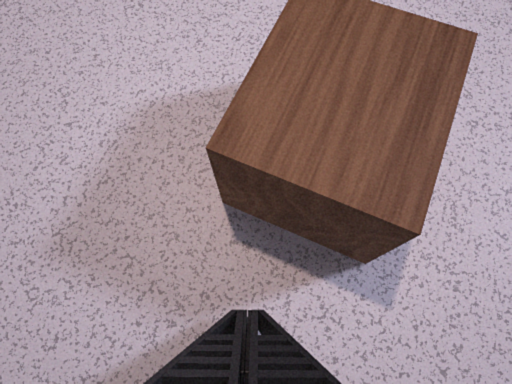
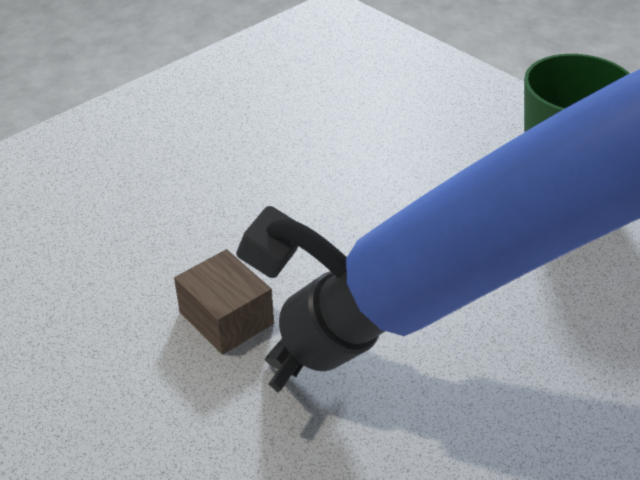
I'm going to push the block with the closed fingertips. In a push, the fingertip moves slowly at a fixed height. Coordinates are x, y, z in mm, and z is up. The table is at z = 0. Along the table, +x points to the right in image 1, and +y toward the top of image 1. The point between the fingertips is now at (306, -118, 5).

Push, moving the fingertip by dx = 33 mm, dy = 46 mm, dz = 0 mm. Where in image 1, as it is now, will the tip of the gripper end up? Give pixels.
(351, 168)

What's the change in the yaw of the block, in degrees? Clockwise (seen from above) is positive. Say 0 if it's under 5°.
-25
